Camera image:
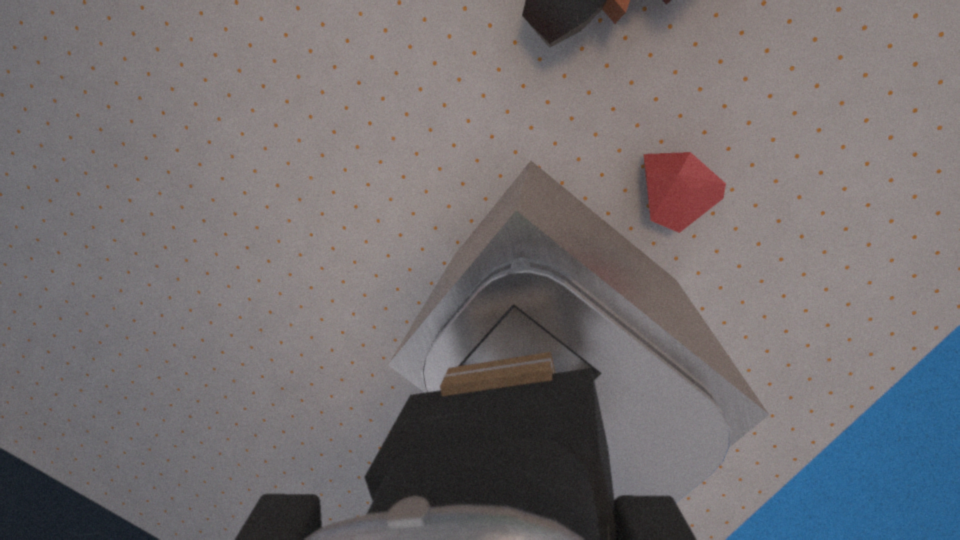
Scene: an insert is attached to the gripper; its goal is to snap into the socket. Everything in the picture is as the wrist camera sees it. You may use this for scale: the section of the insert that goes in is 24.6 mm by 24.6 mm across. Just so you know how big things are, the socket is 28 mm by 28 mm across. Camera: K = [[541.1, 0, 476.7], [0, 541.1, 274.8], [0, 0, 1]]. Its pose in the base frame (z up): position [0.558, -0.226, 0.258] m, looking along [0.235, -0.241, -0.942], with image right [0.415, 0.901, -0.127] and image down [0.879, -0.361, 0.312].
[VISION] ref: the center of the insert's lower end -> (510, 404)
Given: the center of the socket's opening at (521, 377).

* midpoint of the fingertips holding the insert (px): (467, 515)
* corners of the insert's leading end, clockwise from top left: (452, 367), (548, 352), (569, 440), (475, 451)
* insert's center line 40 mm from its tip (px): (487, 524)
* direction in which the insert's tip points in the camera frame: [0.16, -0.29, 0.94]
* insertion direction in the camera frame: [0.13, -0.31, 0.94]
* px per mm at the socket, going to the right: 3.7
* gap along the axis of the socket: 16.2 mm
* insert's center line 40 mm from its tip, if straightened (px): (494, 530)
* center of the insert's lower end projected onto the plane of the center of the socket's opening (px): (515, 371)
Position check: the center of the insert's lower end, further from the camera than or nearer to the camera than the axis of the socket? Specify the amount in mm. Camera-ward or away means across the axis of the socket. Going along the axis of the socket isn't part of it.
nearer, 1.4 mm
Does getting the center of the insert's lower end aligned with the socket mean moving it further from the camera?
yes
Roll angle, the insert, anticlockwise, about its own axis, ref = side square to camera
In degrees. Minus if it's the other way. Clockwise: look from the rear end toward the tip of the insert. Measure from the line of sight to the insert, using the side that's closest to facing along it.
23
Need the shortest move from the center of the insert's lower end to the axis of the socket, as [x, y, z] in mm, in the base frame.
[2.1, 1.0, 0.0]
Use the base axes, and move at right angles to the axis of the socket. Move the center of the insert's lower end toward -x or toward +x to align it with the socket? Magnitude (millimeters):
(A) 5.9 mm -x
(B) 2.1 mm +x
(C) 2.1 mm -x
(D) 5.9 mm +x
B
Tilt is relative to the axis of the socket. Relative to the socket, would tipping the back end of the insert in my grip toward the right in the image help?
Yes
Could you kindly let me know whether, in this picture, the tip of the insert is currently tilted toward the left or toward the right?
The tip is tilted toward the right.
